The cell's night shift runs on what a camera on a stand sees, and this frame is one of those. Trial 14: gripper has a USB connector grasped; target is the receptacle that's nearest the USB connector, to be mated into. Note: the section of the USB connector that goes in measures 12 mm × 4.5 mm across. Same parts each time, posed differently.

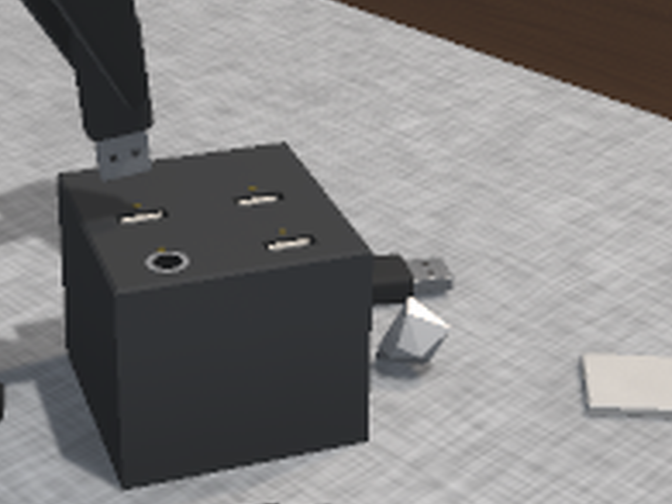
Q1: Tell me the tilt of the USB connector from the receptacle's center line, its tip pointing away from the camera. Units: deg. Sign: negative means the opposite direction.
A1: 5
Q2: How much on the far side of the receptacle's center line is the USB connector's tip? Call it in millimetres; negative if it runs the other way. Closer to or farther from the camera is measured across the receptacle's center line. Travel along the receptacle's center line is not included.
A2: -0.9
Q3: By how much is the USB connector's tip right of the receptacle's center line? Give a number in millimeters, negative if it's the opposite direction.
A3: -3.5
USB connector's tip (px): [125, 171]
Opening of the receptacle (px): [141, 215]
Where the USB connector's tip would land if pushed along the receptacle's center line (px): [127, 218]
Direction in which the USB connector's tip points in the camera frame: [0.07, 0.86, 0.50]

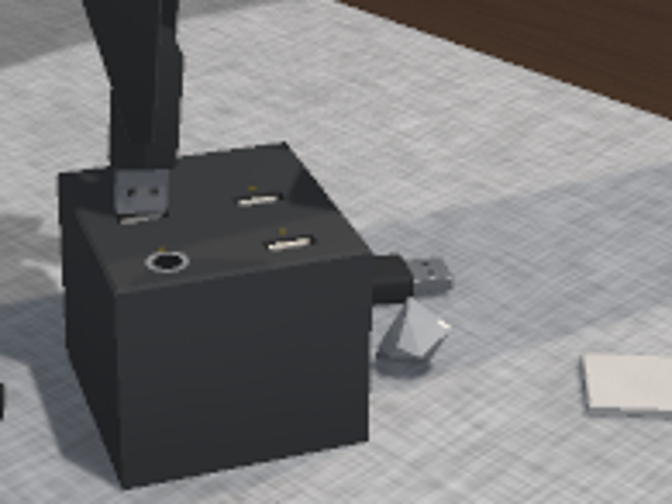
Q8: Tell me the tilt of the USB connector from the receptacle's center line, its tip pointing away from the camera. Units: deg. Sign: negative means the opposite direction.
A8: -3
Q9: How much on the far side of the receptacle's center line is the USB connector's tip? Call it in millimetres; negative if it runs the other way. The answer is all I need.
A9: 1.7
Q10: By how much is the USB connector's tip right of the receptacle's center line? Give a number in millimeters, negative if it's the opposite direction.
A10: -0.5
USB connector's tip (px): [139, 209]
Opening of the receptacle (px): [141, 215]
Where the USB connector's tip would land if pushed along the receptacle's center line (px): [139, 212]
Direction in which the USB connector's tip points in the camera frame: [-0.09, 0.93, 0.35]

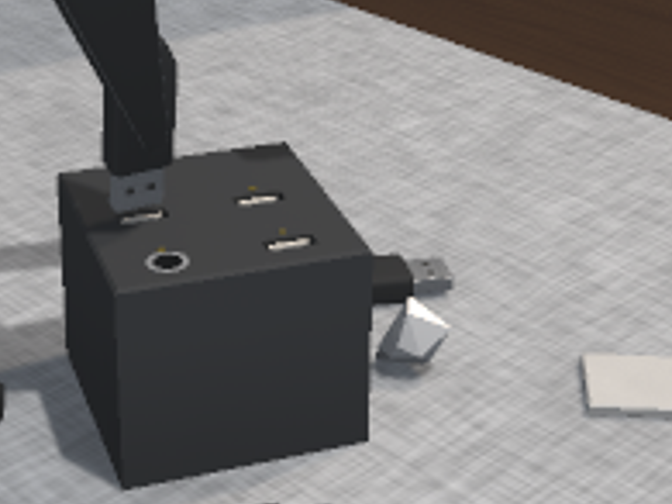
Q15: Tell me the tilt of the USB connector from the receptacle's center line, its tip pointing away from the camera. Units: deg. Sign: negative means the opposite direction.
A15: 11
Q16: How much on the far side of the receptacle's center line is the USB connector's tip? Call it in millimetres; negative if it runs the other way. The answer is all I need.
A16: -1.0
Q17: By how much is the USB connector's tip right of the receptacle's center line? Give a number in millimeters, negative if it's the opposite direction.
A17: -1.3
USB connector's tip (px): [136, 202]
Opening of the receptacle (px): [141, 215]
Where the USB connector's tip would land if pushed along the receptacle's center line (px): [136, 217]
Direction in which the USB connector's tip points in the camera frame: [-0.09, 0.82, 0.57]
